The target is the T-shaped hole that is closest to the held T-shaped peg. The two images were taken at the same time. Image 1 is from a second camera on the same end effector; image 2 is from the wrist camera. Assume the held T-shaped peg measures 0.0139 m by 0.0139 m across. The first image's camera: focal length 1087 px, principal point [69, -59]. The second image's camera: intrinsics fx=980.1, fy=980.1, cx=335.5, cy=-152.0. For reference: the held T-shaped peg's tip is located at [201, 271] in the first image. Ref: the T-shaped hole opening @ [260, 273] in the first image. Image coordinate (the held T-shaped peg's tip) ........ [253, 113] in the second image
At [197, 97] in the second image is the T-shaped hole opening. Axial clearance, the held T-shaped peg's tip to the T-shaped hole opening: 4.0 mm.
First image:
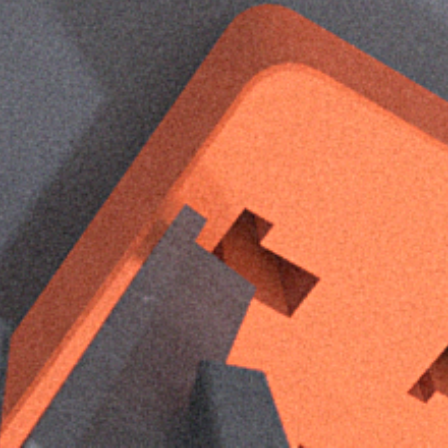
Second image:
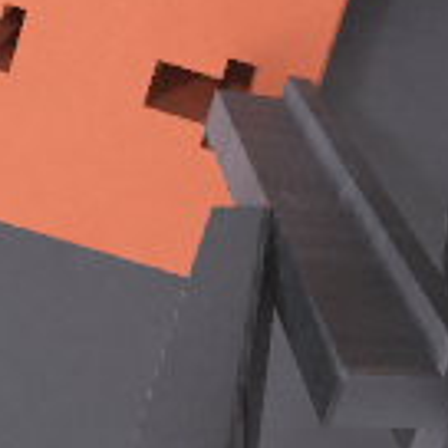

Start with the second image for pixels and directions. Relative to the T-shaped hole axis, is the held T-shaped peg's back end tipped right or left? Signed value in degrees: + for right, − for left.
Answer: 19.3
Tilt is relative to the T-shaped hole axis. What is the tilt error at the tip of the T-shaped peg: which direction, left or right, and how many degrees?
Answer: Left, 19.3°
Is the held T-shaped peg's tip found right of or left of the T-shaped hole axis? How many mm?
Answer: right, 8.8 mm
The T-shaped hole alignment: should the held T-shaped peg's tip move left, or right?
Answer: left
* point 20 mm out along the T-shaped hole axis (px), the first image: [279, 370]
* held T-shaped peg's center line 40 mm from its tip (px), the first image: [114, 433]
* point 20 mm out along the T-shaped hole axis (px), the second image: [176, 155]
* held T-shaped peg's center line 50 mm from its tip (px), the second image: [369, 341]
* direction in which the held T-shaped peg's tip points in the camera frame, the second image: [-0.32, -0.22, 0.92]
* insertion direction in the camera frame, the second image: [0.00, -0.14, 0.99]
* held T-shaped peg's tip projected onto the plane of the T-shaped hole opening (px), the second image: [255, 102]
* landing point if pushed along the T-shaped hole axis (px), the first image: [199, 254]
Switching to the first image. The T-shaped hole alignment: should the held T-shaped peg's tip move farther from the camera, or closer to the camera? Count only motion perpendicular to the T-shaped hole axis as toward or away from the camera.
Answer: farther
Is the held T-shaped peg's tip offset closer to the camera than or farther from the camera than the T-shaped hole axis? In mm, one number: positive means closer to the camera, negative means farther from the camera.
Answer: 4.3
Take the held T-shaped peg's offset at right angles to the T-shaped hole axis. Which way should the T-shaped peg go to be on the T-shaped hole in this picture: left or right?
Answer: right
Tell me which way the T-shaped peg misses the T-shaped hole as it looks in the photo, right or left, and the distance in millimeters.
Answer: Left, 7.9 millimeters
